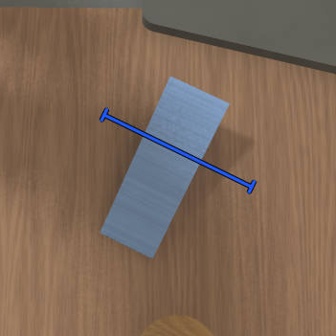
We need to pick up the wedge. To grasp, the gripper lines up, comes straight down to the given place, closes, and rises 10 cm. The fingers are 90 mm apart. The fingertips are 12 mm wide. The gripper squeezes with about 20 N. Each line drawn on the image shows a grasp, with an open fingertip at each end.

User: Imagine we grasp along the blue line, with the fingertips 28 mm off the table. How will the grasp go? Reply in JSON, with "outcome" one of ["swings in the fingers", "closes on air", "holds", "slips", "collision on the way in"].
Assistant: {"outcome": "holds"}
